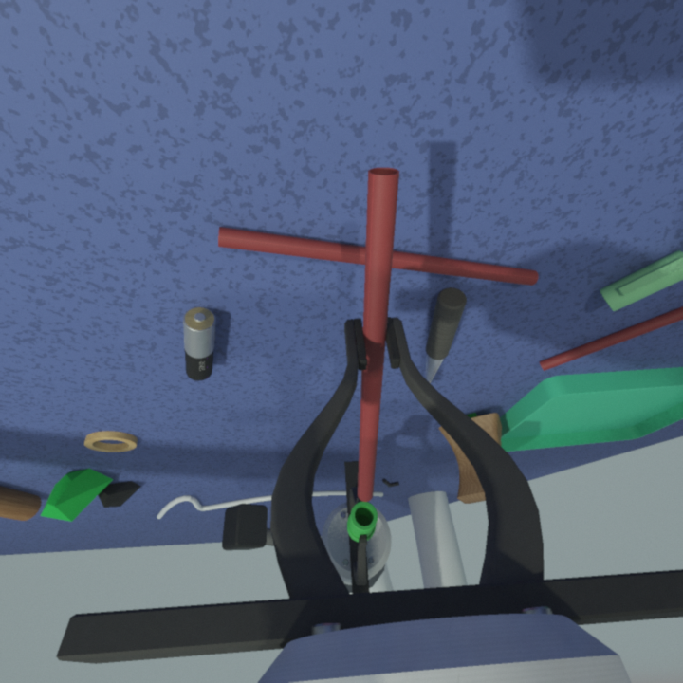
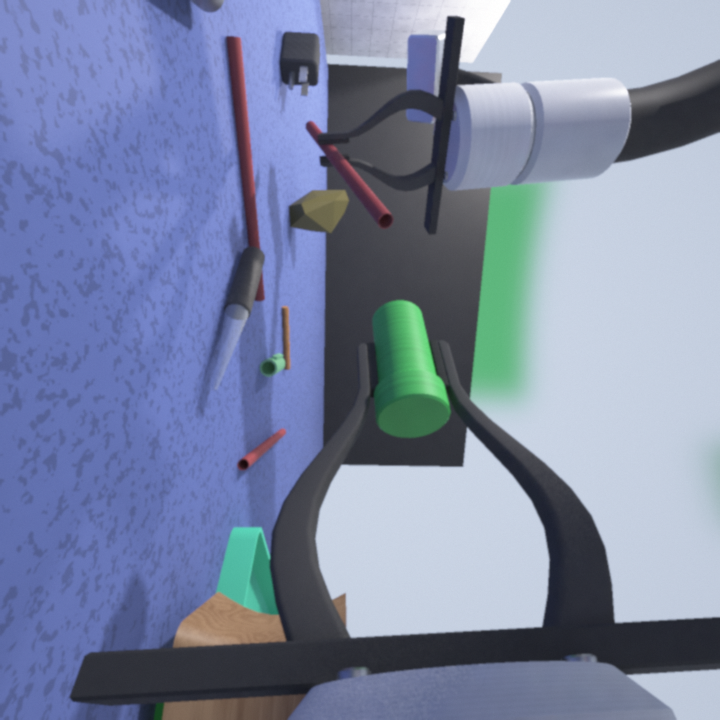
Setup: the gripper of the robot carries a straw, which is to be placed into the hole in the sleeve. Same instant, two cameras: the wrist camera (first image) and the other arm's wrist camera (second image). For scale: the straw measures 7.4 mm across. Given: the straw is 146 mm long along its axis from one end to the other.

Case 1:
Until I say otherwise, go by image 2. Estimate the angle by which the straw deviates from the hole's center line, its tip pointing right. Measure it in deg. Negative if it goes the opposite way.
+16

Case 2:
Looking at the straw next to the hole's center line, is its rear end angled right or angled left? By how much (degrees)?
Left, 16 degrees

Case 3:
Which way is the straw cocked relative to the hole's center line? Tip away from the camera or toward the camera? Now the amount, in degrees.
Away, 3 degrees

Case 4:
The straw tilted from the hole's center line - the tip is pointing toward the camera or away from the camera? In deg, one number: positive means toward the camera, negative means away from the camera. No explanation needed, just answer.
-3

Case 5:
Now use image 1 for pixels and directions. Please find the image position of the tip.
(365, 494)

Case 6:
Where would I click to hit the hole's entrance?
(364, 515)

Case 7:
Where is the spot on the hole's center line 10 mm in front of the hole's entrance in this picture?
(365, 512)

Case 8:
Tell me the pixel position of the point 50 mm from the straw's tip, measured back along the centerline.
(369, 427)

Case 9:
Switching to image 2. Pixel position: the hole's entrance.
(397, 319)

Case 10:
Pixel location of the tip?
(385, 221)

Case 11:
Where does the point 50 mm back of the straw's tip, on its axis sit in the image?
(351, 178)

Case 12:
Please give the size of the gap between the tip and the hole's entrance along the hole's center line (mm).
63 mm

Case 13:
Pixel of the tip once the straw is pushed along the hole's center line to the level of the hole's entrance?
(402, 311)

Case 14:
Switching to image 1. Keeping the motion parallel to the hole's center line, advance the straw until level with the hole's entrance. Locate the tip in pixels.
(359, 518)

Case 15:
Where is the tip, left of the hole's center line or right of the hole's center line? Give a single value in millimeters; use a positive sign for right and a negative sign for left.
-3

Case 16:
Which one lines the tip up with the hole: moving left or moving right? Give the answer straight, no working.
Right
